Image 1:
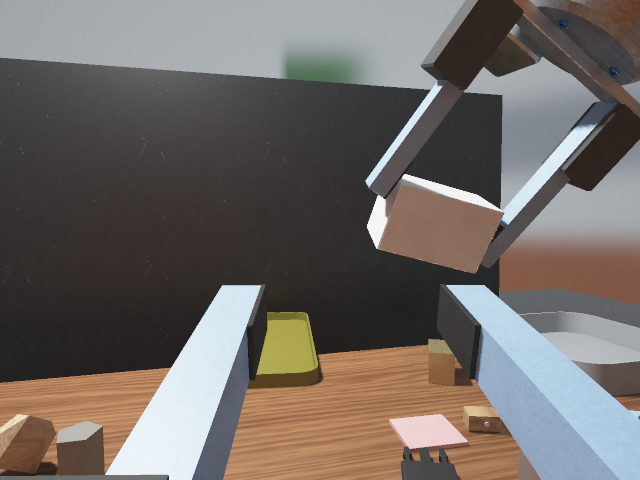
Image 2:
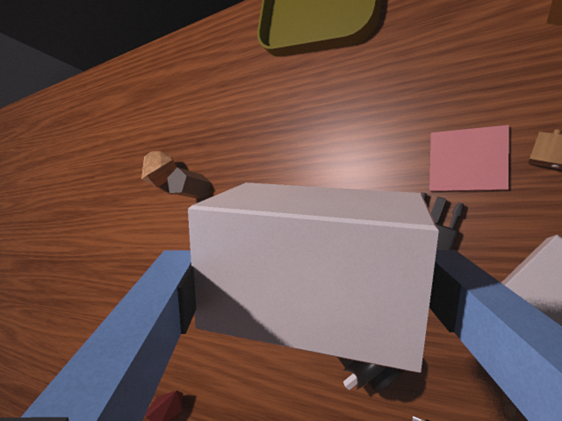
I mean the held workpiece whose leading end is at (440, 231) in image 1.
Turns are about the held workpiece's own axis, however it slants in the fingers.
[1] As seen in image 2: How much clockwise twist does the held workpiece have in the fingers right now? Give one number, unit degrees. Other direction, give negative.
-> +18
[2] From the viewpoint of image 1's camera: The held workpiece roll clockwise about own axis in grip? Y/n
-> No
